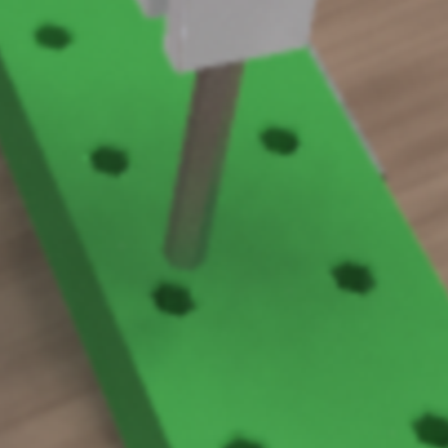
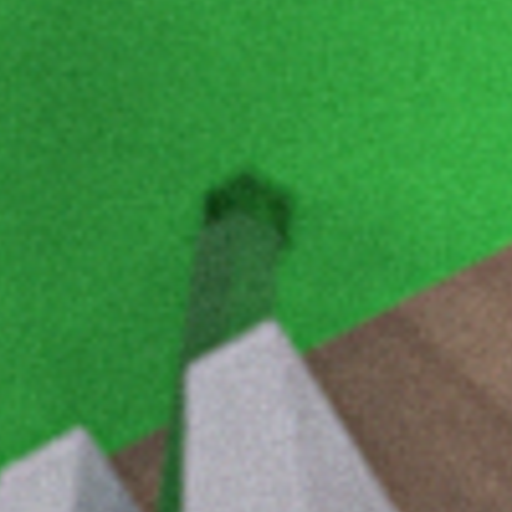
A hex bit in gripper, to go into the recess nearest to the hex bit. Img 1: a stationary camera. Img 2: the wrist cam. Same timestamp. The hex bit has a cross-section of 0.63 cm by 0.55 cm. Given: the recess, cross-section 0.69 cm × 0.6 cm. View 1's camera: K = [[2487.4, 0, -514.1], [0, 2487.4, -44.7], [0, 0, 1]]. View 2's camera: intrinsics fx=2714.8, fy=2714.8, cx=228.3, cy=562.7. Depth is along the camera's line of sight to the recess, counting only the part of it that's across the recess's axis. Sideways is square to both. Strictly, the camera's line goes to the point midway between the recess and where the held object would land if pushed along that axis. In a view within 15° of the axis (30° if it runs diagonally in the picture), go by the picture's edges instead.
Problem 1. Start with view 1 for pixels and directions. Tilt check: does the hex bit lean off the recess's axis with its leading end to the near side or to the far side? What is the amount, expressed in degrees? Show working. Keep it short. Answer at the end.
If it were straight, the hex bit would be seen about 44° from end-on
It's seen about 43° from end-on
Its back end leans 44 - 43 = 1° to the near side, so its leading end points to the far side
Final answer: 1° to the far side

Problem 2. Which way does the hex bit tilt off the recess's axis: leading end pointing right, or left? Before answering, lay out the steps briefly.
Leading end at (183, 258)
30 mm back along its center line: (210, 116)
If it were straight, that would be at (218, 115)
The difference has a component of 7.1 px left
At about 7.37 px/mm, that's 7.1 / 7.37 = 1.0 mm
Its back end leans asin(1.0 / 30) = 2° that way, so its leading end points right
Final answer: right
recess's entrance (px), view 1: (174, 296)
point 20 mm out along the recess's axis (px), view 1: (196, 206)
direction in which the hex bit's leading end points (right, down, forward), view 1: [0.06, 0.75, 0.66]
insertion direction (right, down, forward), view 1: [0.02, 0.75, 0.66]
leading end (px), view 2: (238, 254)
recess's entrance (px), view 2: (244, 223)
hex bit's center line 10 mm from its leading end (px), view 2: (234, 296)
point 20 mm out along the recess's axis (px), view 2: (231, 296)
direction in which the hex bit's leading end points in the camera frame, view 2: [0.03, -0.38, 0.93]
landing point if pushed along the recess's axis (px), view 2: (244, 224)
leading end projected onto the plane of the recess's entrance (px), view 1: (173, 296)
